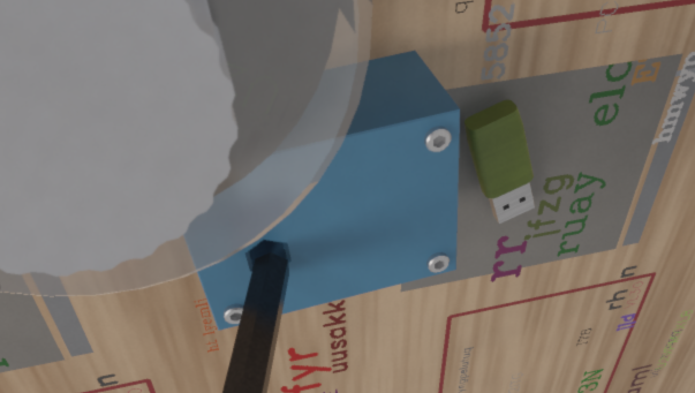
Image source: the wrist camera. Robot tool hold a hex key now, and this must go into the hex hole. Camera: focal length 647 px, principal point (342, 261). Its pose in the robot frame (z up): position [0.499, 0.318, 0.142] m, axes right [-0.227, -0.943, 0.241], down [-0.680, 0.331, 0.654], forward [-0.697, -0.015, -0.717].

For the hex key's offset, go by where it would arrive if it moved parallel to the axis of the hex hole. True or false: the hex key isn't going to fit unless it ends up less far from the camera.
True
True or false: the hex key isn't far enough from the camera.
False
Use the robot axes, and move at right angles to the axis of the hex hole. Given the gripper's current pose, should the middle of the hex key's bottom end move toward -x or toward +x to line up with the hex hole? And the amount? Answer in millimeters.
+x, 1.5 mm
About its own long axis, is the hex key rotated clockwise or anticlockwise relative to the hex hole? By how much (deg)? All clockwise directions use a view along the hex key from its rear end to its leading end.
clockwise, 5 deg
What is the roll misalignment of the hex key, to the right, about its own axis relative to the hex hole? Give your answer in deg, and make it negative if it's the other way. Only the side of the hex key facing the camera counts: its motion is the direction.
5
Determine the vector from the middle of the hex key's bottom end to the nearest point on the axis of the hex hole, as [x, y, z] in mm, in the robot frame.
[1.5, 0.4, 0.0]
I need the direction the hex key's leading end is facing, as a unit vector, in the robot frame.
[-0.04, -0.31, -0.95]
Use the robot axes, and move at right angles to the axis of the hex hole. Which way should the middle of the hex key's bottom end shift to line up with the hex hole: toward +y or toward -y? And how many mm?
+y, 0.4 mm
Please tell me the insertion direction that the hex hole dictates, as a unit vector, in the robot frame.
[0.00, 0.00, -1.00]
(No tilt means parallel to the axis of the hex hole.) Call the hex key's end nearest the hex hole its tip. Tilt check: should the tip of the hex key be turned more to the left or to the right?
left
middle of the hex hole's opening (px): (268, 257)
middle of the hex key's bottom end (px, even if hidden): (272, 264)
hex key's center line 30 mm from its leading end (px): (250, 368)
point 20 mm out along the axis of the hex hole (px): (283, 318)
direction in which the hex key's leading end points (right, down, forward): [0.08, -0.70, 0.71]
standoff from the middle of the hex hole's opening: 1.3 mm
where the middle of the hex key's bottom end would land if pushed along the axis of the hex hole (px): (272, 261)
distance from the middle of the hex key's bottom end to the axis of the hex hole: 1.6 mm
